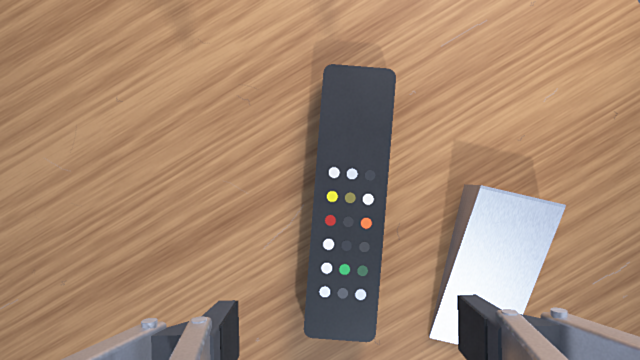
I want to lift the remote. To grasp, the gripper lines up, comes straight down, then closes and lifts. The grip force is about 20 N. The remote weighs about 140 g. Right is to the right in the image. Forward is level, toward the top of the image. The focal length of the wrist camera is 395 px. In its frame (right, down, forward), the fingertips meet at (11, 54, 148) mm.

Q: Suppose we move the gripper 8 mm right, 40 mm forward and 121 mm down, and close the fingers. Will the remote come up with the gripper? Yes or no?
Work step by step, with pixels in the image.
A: Open fingertips: (286, 200) and (406, 197)
Their height above the table: 14 mm
Way in: clear.
The fingers overlap it by 6 mm from their tips.
Width at the pads: 50 mm
Once gripped, the pads press on it about 5° from head-on.
Weight: about 140 g
Center of mass: (348, 202), 3 mm horizontally from the middle of where it's gripped
The pads can hold that.
Answer: Yes
